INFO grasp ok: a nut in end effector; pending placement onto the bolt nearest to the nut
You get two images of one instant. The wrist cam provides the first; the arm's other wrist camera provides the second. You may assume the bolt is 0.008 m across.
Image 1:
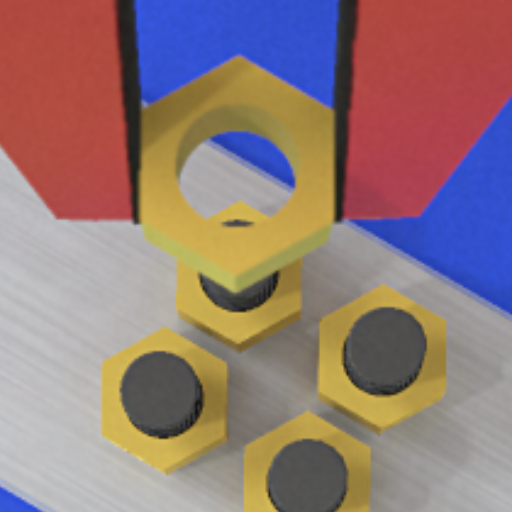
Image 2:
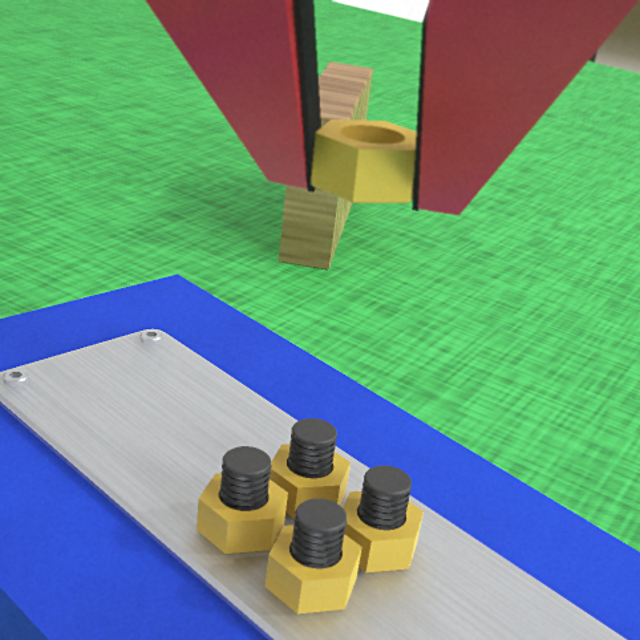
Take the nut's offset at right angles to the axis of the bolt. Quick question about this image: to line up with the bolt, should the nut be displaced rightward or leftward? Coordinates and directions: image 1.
It should be displaced leftward.

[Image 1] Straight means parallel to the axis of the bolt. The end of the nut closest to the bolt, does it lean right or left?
It leans left.

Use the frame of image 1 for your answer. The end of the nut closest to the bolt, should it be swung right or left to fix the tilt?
It should be swung right.

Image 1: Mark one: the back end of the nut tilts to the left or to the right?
right

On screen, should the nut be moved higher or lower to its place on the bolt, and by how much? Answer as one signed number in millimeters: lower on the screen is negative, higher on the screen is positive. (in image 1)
+5 mm

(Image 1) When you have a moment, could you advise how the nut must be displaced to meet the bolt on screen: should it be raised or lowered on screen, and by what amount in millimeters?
Raised, 5 mm
